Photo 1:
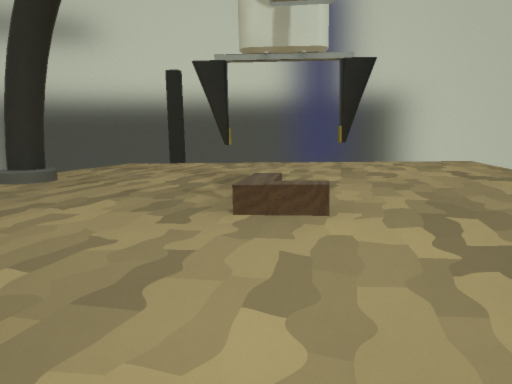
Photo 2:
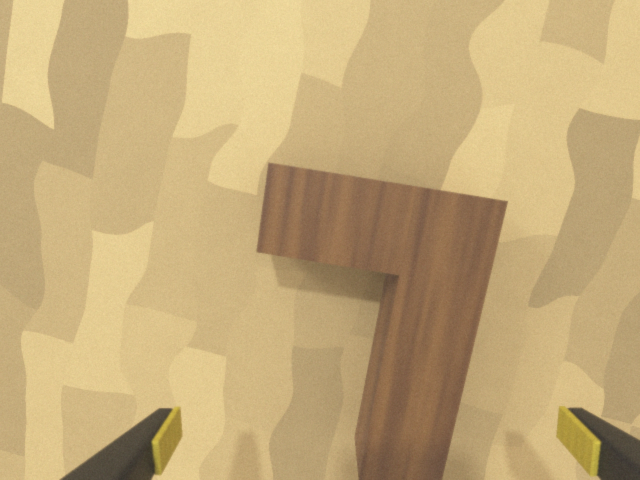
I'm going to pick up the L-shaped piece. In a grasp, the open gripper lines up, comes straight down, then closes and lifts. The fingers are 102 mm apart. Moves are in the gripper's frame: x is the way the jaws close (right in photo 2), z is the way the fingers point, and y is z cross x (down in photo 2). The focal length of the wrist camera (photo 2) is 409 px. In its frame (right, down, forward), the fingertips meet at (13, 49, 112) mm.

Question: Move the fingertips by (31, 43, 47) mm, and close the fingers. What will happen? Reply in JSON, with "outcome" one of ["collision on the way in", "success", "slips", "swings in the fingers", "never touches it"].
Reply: {"outcome": "success"}

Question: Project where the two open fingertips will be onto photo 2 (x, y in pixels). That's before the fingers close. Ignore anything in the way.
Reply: (306, 448) and (562, 448)

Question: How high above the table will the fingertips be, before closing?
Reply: 10 mm
